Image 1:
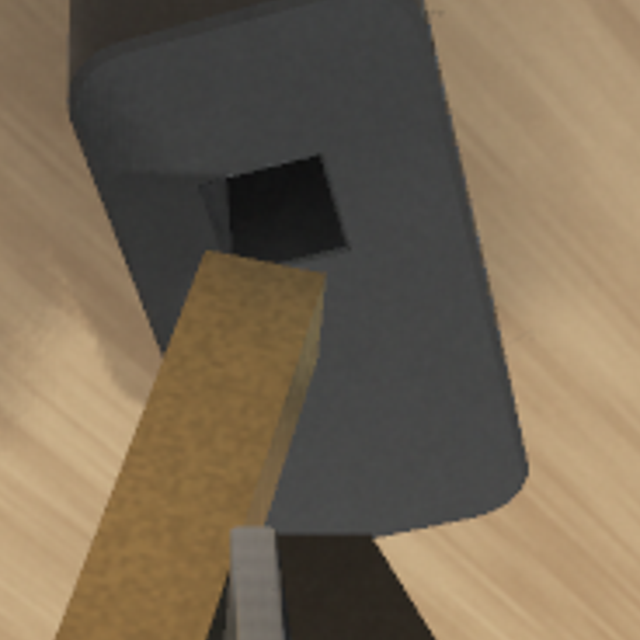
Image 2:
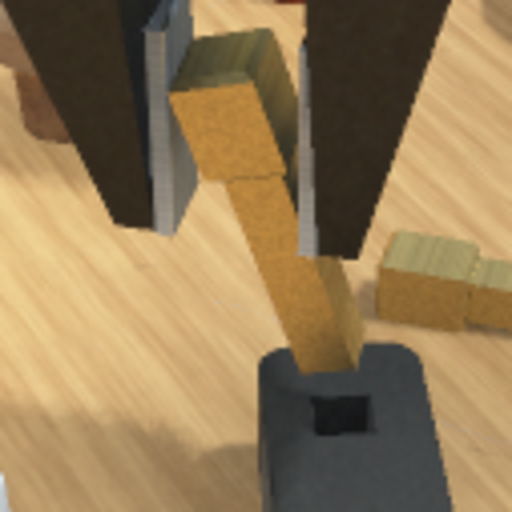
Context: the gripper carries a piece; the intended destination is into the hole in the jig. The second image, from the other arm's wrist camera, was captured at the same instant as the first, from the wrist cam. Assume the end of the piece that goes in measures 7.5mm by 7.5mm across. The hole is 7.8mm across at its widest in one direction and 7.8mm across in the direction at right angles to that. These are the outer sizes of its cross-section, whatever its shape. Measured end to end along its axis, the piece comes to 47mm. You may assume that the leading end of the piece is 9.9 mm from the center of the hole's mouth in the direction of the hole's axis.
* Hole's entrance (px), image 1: (275, 218)
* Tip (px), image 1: (262, 306)
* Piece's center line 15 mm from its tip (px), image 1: (199, 484)
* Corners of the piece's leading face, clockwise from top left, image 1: (205, 249), (326, 273), (317, 360), (201, 336)
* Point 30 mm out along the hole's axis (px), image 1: (308, 552)
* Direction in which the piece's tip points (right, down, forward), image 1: [0.29, -0.74, 0.61]
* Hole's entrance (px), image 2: (342, 414)
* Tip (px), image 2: (333, 352)
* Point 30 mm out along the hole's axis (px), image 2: (347, 230)
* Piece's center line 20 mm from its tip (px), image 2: (288, 234)
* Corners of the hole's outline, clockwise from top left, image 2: (310, 396), (367, 393), (374, 431), (315, 435)
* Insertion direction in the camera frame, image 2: [-0.01, 0.74, 0.67]
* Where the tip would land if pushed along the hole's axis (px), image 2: (332, 409)
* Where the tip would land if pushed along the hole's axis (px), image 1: (254, 208)
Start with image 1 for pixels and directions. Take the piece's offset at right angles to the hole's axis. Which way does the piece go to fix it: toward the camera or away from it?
Away from the camera, 0.9 mm.
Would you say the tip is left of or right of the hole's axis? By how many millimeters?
1.3 mm left
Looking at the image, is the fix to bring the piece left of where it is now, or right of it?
The fix is to bring it right.
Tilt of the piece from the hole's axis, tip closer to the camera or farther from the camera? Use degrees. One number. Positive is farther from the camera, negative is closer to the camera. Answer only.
-3
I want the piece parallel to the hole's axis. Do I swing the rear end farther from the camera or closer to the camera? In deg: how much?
3 degrees closer
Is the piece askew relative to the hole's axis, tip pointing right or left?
Right
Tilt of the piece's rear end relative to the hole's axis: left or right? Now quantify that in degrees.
17 degrees left
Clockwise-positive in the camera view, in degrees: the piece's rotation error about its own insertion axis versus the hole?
18°
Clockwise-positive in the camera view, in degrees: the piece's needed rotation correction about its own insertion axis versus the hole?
-18°
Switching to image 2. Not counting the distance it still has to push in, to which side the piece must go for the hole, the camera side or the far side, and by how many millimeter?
To the camera side, 1.0 mm.
